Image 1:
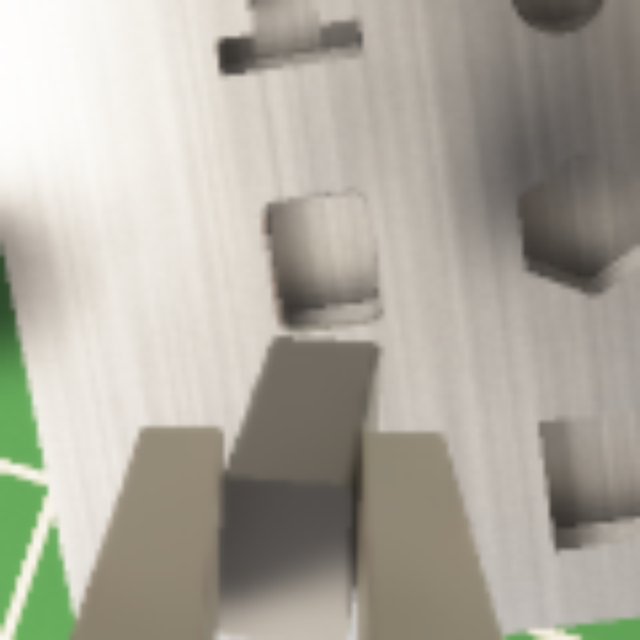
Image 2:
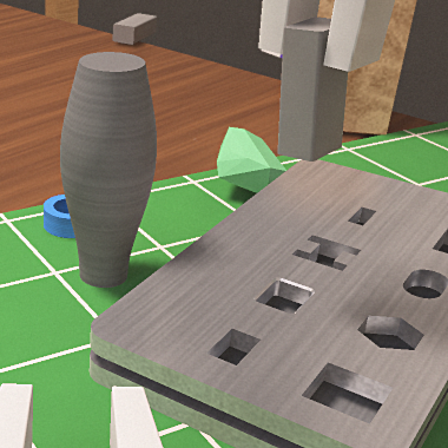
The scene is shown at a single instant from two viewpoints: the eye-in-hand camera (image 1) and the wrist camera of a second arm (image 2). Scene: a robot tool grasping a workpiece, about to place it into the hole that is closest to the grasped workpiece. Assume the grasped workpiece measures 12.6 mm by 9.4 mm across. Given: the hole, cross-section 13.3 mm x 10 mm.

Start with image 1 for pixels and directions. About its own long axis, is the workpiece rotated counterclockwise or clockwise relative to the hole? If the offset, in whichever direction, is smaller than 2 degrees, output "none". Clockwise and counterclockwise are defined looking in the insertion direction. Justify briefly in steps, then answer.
Across its tip, its midline runs from (267, 406) to (379, 413)
Matched to the hole, that would run from (267, 415) to (378, 404)
So it's rolled about 10° clockwise
So: Clockwise
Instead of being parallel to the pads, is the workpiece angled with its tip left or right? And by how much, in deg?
Right, 6 degrees
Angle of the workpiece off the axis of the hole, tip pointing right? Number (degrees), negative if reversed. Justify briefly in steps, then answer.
Tip at (323, 410)
20 mm back along its center line: (296, 514)
If it were straight, that would be at (324, 512)
The difference has a component of 28.3 px left
At about 13.4 px/mm, that's 28.3 / 13.4 = 2.1 mm
Its back end leans asin(2.1 / 20) = 6° that way, so its tip points right
So: 6
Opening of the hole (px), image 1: (322, 262)
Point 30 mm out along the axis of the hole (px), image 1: (324, 371)
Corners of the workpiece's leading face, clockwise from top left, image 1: (268, 335), (381, 342), (376, 483), (265, 475)
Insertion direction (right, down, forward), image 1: [0.01, -0.27, 0.96]
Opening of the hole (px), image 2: (284, 294)
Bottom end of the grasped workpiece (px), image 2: (309, 150)
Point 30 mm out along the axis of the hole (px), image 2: (304, 185)
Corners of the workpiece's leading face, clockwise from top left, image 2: (275, 153), (306, 139), (343, 146), (312, 162)
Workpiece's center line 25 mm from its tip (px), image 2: (317, 37)
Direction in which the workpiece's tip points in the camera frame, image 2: [0.07, 0.88, 0.47]
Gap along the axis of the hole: 38.7 mm
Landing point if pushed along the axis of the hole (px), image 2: (284, 294)
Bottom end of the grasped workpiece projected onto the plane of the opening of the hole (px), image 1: (321, 262)
